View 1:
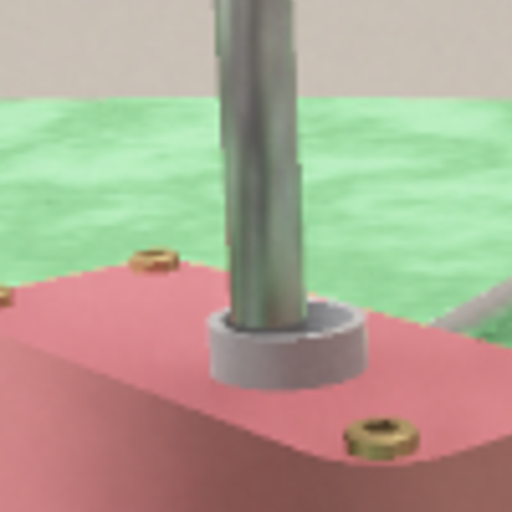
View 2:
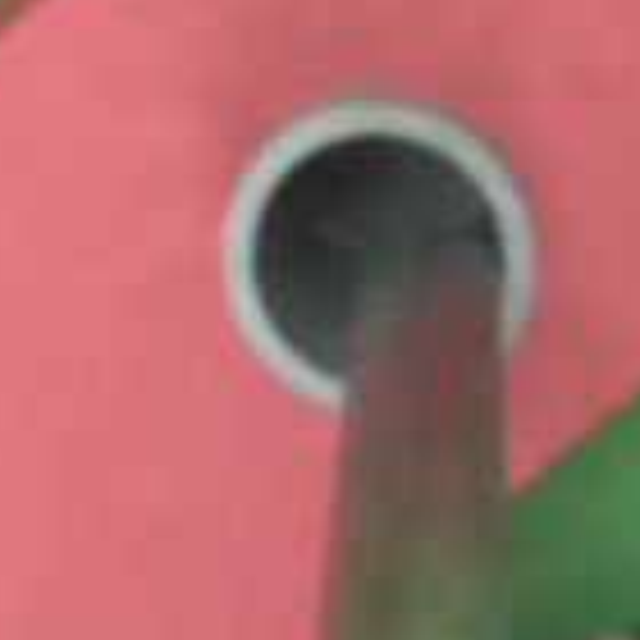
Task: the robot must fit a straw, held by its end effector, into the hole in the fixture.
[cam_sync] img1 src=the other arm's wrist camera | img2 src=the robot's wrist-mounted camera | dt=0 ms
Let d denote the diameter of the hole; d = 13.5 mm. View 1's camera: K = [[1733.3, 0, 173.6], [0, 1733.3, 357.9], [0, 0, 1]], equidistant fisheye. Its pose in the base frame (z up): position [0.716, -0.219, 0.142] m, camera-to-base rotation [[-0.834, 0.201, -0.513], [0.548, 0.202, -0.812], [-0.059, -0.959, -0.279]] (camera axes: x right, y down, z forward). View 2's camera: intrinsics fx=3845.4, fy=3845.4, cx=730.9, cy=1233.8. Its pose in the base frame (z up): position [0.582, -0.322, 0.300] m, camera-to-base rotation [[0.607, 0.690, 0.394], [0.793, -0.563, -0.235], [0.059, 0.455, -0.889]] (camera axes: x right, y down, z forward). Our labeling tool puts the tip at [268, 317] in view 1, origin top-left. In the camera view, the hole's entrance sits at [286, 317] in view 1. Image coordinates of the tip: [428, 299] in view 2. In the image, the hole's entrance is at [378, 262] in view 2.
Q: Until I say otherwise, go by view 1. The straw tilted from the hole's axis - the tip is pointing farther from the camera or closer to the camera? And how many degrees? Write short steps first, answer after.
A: If it were straight, the straw would be seen about 75° from end-on
It's seen about 75° from end-on
Its tail end leans 75 - 75 = 0°
=> 0°

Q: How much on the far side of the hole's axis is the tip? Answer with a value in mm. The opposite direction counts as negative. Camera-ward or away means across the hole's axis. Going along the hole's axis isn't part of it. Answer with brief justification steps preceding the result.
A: View 1: tip at [268, 317], hole at [286, 317]
View 2: tip at [428, 299], hole at [378, 262]
Let g be the gap along the axis, d the offset away from view 1's camera, and s the offset to the right in view 1
s ≈ -1.8 mm
In view 1 it looks 0.1 mm out along the axis: 0.97 g + 0.26 d = 0.1
In view 2 it looks 2.8 mm across the axis (right is positive): -0.99 d - 0.16 s = 2.8
Solving: g = 0.8 mm, d = -2.5 mm
=> -2.5

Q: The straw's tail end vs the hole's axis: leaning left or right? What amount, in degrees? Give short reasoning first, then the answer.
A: Tip at [268, 317]
20 mm back along its center line: [259, 119]
If it were straight, that would be at [259, 119]
The difference has a component of 0.1 px right
At about 10.25 px/mm, that's 0.1 / 10.25 = 0.0 mm
Its tail end leans asin(0.0 / 20) = 0° that way
=> 0°

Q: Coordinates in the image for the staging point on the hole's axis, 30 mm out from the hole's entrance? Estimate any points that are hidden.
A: [273, 23]

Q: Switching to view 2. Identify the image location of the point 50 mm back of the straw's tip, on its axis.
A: [415, 589]

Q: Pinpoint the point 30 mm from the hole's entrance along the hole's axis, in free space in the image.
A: [364, 414]

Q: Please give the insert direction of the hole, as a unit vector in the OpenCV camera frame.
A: [-0.06, -0.45, 0.89]

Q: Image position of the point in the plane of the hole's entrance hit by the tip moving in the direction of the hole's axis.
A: [428, 295]

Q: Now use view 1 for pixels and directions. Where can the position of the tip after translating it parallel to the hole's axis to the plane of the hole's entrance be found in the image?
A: [269, 325]

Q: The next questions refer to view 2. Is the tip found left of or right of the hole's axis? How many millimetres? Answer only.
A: Right, 2.6 mm
